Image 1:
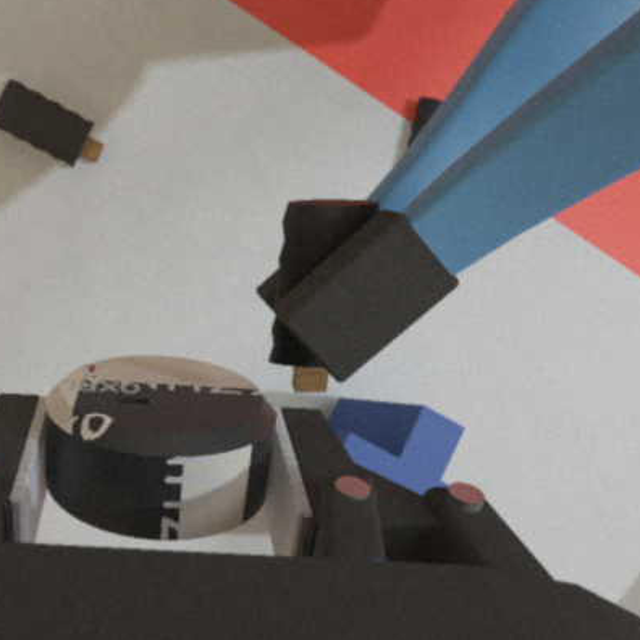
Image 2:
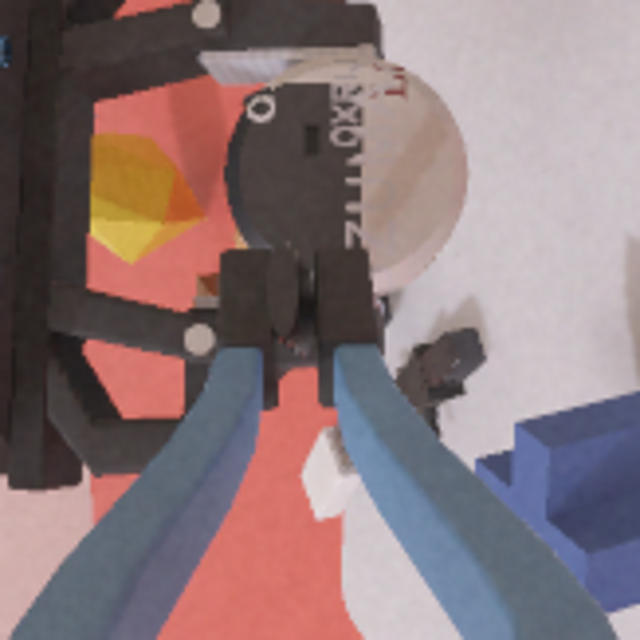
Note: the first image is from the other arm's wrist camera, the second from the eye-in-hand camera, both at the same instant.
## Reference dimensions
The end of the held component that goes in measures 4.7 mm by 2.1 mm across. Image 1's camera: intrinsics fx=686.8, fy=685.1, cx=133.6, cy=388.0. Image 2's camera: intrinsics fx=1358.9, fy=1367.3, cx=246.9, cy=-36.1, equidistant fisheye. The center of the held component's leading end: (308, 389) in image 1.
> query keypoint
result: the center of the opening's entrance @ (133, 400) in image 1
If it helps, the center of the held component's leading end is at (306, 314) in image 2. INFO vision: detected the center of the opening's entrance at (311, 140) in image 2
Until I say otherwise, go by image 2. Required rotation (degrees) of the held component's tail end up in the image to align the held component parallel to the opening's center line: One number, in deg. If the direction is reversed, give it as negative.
-2

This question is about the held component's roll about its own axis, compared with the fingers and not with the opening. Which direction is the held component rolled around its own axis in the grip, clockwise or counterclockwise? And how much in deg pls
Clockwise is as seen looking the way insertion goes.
Hard to tell from this view: probably between 12 deg clockwise and 18 deg counterclockwise. A closer look or another angle would help.

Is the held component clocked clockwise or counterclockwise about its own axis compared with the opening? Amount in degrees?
Unclear from this view: somewhere between 13 deg clockwise and 17 deg counterclockwise. I'd look again from closer, or from another side.

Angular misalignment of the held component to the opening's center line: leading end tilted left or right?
right

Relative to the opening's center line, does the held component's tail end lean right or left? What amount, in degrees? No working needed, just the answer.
left, 5 deg

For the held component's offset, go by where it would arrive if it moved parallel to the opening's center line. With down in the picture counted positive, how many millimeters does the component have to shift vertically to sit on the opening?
-26 mm
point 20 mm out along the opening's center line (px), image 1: (139, 271)
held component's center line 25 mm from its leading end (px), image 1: (331, 223)
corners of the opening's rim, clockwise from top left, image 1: (117, 396), (149, 398), (149, 404), (116, 402)
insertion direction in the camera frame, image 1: [-0.05, 0.92, 0.38]
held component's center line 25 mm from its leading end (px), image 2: (285, 292)
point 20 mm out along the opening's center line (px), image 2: (308, 111)
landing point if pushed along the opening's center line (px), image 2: (306, 315)
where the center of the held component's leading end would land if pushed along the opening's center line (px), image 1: (305, 411)

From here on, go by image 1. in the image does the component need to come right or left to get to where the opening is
left

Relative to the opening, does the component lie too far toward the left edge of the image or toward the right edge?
It lies too far toward the right edge.
